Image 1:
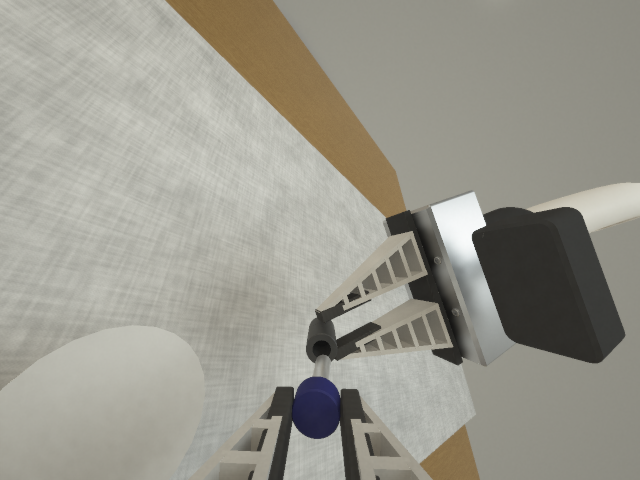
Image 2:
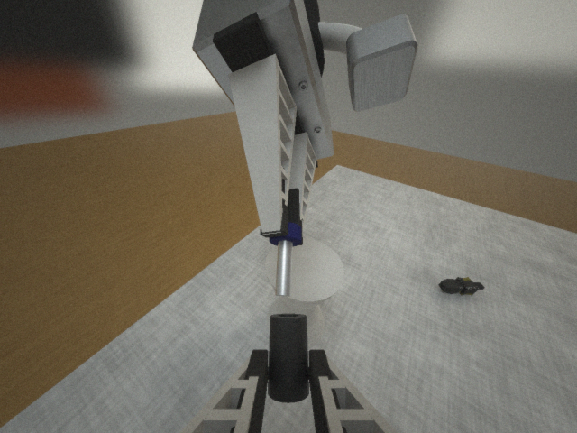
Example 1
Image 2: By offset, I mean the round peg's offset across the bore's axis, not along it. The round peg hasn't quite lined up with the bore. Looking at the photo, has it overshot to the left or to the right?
It has overshot to the left.

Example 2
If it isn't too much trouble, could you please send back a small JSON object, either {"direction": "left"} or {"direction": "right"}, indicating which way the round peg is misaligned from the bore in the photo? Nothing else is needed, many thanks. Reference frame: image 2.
{"direction": "left"}

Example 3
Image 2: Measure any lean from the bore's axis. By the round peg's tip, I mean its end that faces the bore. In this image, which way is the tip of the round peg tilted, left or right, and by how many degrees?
Left, 2.0 degrees

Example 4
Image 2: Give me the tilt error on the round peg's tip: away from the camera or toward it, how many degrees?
Toward the camera, 4.6°

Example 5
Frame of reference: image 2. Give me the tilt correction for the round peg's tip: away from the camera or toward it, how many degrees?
Away from the camera, 4.6°

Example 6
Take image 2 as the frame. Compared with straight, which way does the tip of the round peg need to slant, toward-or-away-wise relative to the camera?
Away from the camera
